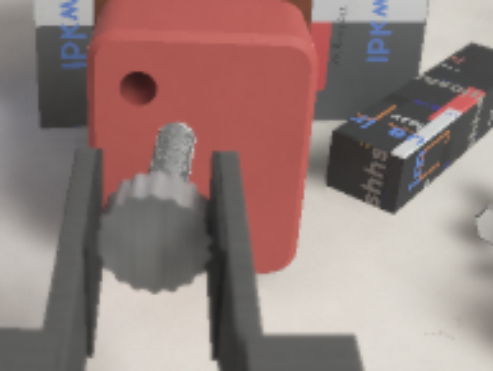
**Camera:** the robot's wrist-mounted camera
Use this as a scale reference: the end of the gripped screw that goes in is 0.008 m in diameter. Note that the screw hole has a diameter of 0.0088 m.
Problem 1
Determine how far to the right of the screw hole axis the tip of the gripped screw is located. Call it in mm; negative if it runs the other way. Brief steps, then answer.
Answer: Tip at (176, 138), screw hole at (138, 88)
Gap along the axis ≈ 24.3 mm
Pushed straight in, it lands at (178, 89)
Its miss has a component of 40.1 px right
Scale that way ≈ 4.32 px/mm
Offset = 40.1 / 4.32 = 9.3 mm
Answer: 9.3
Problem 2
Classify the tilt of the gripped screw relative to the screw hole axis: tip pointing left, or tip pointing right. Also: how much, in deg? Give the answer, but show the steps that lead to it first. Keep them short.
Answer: Tip at (176, 138)
30 mm back along its center line: (160, 212)
If it were straight, that would be at (172, 219)
The difference has a component of 13.0 px left
At about 5.75 px/mm, that's 13.0 / 5.75 = 2.3 mm
Its back end leans asin(2.3 / 30) = 4° that way, so its tip points right
Answer: right, 4°
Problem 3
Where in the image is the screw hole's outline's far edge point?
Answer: (136, 105)
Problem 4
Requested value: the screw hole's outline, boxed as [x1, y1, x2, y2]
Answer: [119, 71, 157, 105]
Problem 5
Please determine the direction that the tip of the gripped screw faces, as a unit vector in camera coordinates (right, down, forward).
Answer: [0.13, -0.38, 0.91]
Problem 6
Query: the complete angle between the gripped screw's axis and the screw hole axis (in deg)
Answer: 5°
